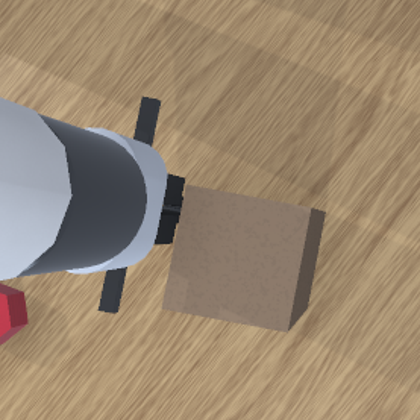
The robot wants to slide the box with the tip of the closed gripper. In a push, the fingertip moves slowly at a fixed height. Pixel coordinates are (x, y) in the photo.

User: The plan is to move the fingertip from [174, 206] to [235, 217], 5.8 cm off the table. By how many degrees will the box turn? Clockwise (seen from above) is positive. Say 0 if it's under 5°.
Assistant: 17

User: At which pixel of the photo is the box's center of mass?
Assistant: [254, 254]

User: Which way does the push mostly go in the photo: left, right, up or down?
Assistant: right
